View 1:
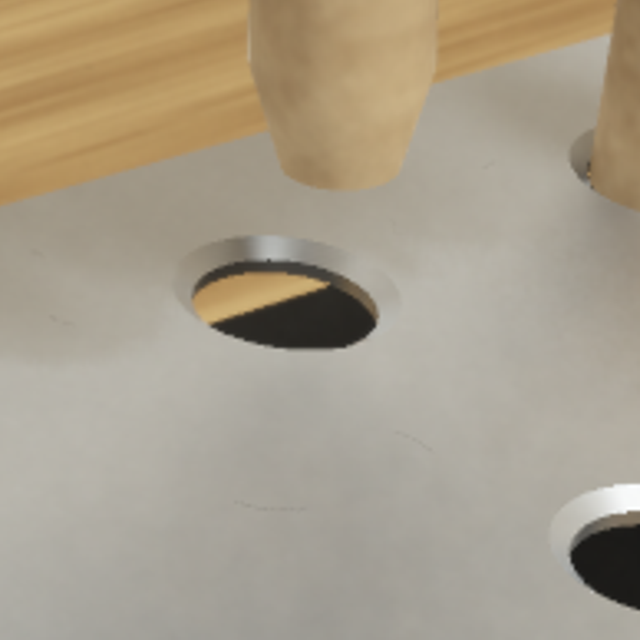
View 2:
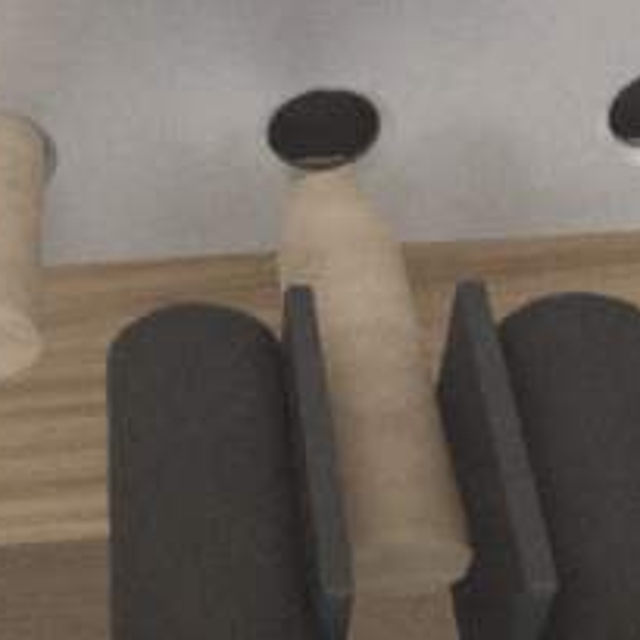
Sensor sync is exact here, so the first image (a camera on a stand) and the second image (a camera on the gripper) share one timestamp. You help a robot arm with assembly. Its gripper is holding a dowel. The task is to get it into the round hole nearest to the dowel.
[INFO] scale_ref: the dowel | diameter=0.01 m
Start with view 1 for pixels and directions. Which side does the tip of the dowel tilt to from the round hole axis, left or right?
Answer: right
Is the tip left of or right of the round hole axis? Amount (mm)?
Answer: right, 2.0 mm
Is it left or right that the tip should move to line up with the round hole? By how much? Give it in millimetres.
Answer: left, 2.0 mm
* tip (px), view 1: x=340, y=164
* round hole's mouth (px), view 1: x=287, y=291
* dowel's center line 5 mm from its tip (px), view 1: x=342, y=79
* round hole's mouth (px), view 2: x=324, y=137
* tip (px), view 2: x=325, y=194
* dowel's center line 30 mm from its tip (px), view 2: x=394, y=523
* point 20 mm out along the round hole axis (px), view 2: x=355, y=315
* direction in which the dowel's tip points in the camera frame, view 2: [-0.07, -0.78, 0.62]
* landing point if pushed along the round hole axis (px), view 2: x=313, y=124
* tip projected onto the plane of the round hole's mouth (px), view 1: x=322, y=301
